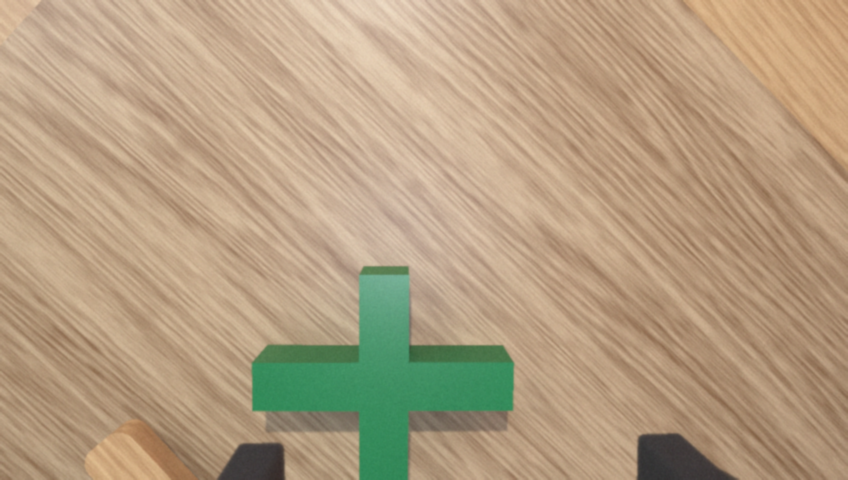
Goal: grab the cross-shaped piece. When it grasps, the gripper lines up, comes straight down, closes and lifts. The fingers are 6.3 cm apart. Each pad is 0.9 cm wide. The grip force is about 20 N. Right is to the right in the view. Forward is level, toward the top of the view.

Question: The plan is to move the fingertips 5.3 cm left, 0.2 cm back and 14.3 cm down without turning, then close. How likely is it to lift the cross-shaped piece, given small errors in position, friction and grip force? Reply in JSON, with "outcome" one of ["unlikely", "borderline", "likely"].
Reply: {"outcome": "unlikely"}
